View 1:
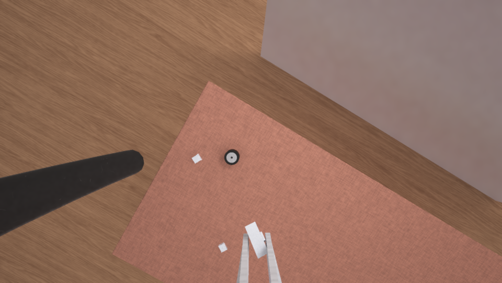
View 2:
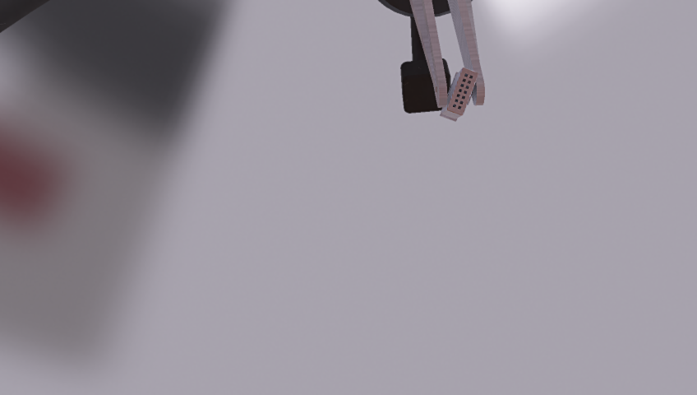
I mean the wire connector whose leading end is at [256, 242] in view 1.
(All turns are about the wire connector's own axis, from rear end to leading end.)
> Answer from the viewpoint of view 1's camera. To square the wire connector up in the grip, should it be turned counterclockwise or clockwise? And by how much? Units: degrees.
Clockwise, 23°

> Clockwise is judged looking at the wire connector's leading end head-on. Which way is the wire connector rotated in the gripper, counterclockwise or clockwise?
Clockwise

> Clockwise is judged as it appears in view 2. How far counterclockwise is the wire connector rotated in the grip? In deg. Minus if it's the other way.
-23

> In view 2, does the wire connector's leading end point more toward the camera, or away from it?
Toward

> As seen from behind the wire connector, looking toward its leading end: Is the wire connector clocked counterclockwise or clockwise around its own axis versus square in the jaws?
Counterclockwise
